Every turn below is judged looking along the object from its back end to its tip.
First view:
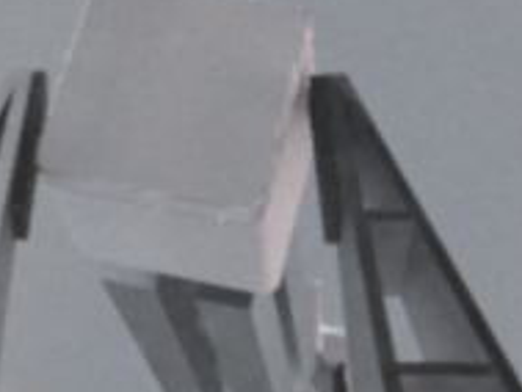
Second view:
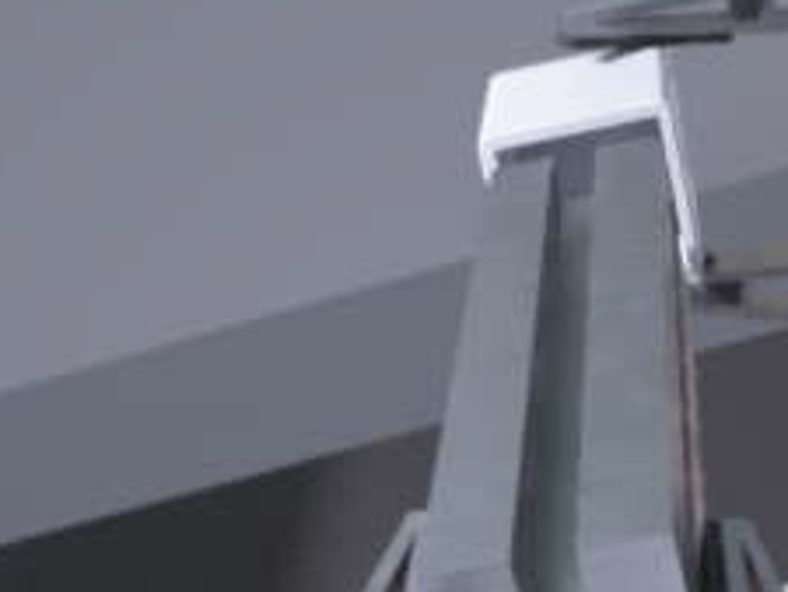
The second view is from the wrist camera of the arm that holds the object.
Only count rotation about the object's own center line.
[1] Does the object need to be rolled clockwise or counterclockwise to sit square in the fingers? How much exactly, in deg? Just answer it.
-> clockwise, 14 deg
